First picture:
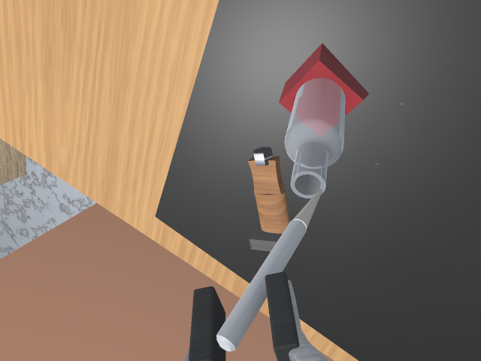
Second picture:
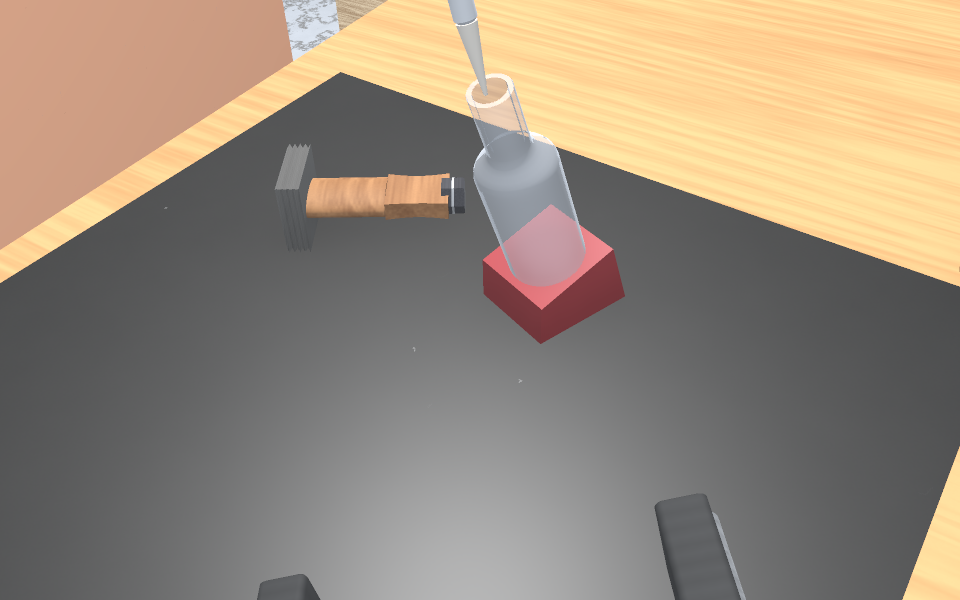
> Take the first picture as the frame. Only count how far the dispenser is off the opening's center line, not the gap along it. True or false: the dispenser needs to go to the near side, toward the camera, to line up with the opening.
False

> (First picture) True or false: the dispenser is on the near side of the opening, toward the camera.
True

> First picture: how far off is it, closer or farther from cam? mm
closer, 1.2 mm

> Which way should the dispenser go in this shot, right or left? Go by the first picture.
It should go left.

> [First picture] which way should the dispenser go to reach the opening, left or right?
left

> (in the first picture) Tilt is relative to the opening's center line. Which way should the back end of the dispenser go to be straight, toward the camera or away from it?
Toward the camera, by 4.0°.

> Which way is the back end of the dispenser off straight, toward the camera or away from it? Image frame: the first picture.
Away from the camera, by 4.0°.

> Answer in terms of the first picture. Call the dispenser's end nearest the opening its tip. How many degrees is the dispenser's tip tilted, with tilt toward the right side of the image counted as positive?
18.0°

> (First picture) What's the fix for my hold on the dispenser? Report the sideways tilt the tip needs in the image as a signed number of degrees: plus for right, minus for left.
-18.0°

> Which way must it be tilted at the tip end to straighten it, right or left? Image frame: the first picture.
left
